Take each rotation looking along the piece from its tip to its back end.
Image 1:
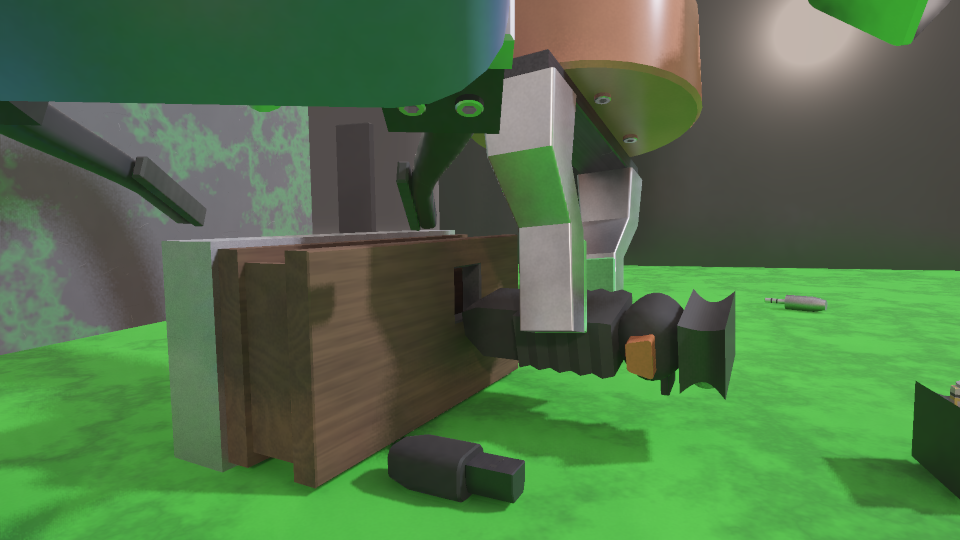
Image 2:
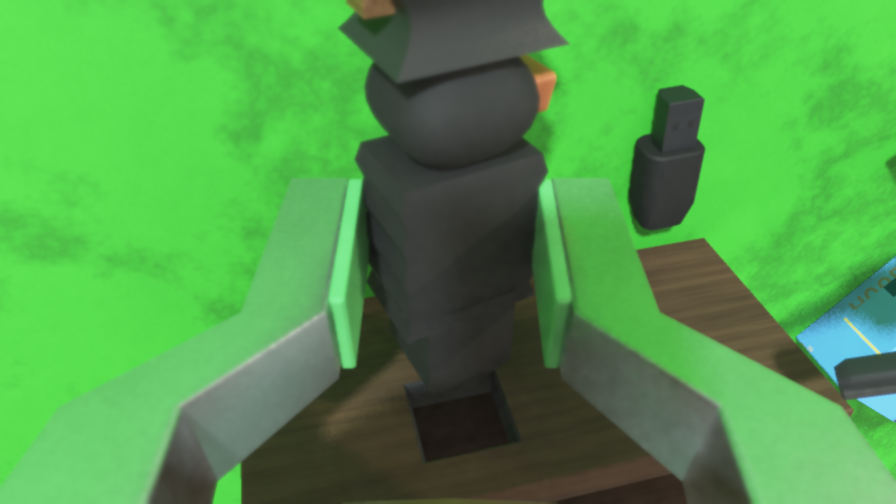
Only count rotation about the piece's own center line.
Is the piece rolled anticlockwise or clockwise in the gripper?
Clockwise
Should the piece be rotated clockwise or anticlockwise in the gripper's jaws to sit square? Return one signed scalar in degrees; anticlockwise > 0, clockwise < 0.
28
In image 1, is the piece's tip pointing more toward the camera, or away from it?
Away
